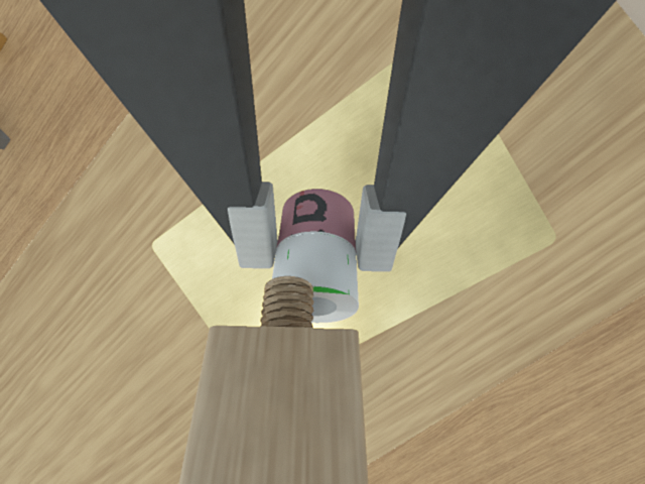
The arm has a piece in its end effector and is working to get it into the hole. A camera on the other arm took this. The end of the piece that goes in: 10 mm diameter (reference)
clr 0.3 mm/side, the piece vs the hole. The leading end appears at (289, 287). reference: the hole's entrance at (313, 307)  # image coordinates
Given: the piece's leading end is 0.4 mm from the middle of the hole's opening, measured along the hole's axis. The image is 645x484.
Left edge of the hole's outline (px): (290, 305)
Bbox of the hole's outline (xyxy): [290, 296, 336, 316]
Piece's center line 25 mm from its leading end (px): (279, 438)
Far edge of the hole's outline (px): (312, 315)
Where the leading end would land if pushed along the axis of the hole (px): (289, 285)
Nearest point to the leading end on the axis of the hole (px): (313, 308)
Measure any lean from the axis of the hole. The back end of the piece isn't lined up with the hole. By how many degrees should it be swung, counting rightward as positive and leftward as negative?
-2°
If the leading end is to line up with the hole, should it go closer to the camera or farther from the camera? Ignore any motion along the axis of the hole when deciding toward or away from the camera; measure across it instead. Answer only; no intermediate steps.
Farther
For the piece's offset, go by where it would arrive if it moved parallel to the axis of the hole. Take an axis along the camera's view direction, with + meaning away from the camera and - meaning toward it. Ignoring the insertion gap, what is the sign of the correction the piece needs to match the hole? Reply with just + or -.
+
